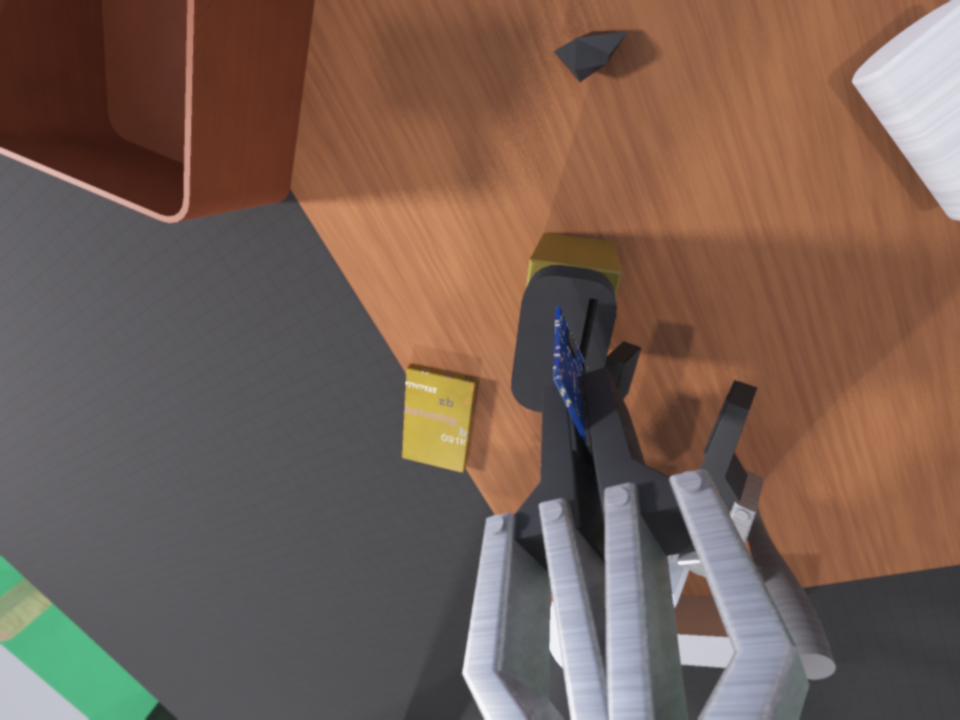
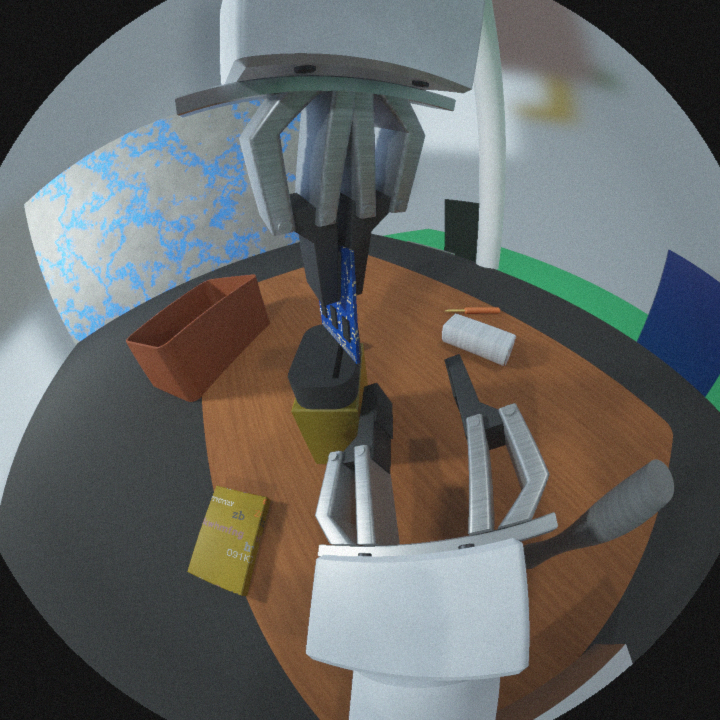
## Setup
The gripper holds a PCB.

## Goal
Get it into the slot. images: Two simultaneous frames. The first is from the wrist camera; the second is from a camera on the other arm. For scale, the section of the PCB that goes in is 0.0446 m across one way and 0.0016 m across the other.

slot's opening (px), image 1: (582, 355)
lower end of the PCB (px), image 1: (581, 358)
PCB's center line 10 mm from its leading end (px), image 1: (582, 370)
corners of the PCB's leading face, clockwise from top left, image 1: (555, 308), (560, 306), (604, 404), (600, 406)
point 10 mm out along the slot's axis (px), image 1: (581, 367)
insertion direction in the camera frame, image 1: [0.21, -0.42, 0.88]
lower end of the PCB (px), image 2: (338, 341)
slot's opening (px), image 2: (340, 349)
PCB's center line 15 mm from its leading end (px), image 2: (336, 317)
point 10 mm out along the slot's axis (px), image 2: (338, 334)
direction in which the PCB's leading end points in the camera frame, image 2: [0.04, 0.78, 0.63]
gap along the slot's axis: 5.0 mm
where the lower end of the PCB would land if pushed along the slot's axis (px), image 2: (340, 348)
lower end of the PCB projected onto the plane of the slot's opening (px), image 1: (581, 353)

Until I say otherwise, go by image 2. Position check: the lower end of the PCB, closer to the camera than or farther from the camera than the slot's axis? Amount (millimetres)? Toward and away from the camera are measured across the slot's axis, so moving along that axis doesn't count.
1.2 mm farther

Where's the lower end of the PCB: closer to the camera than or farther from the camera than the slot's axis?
farther

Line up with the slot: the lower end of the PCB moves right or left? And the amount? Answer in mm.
0.2 mm right

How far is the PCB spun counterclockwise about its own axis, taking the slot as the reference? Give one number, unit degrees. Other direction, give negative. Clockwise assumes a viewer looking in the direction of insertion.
32.1

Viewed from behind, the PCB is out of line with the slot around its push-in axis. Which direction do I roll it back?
Clockwise
